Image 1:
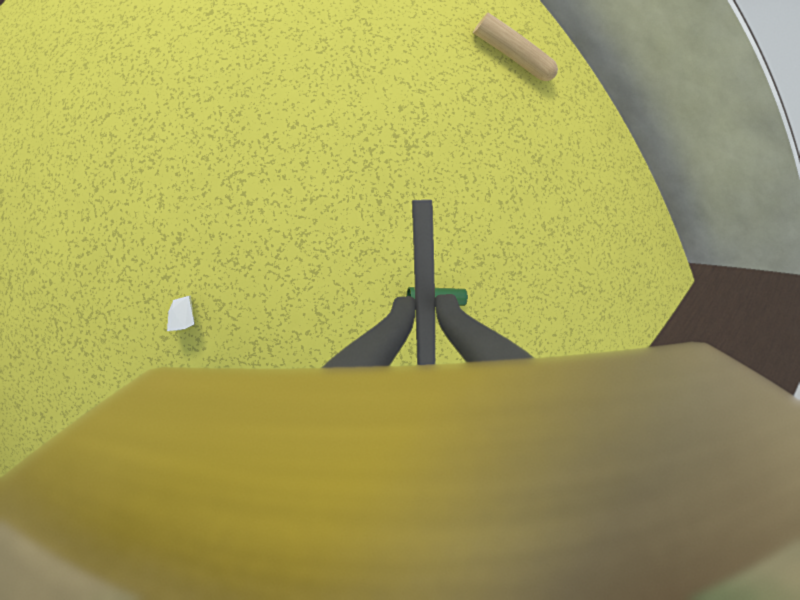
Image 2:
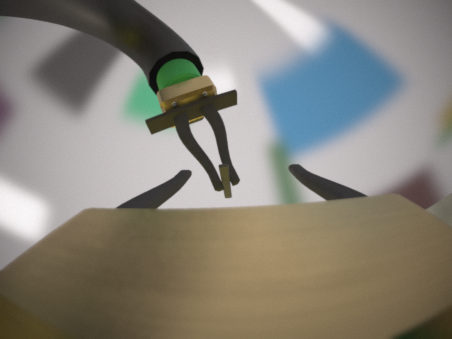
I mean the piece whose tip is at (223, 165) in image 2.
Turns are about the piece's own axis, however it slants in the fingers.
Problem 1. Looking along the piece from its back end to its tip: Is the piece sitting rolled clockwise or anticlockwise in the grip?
Anticlockwise

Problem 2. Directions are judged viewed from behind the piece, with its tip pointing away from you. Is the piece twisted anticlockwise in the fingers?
Yes

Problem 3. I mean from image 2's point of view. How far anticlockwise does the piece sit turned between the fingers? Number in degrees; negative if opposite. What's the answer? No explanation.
-18
